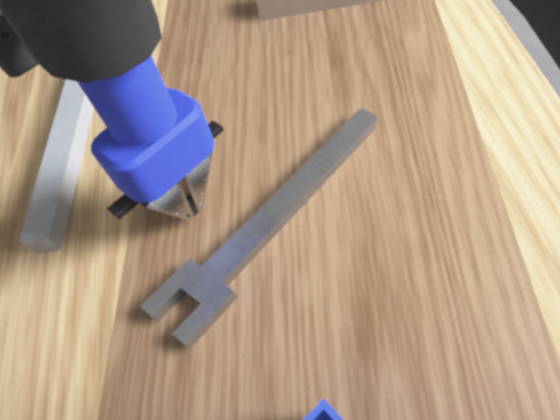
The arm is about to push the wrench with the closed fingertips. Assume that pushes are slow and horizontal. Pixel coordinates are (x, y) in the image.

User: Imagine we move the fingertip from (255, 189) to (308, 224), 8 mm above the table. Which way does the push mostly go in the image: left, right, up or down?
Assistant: right

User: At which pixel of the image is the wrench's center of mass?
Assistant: (271, 217)

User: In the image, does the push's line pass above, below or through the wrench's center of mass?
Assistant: Above it

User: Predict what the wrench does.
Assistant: It slides, and turns clockwise by about 15° (seen from above).
